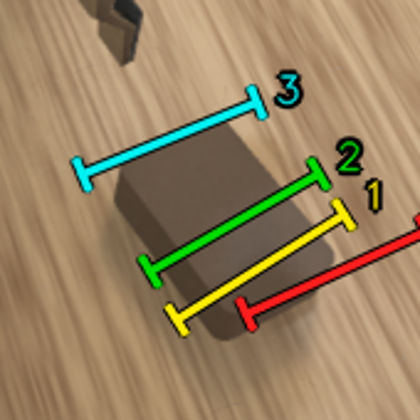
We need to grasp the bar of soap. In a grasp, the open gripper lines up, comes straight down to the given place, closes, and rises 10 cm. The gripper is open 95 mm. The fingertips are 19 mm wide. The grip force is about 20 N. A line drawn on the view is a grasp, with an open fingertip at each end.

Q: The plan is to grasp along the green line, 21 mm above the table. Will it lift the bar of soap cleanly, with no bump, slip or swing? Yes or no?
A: Yes
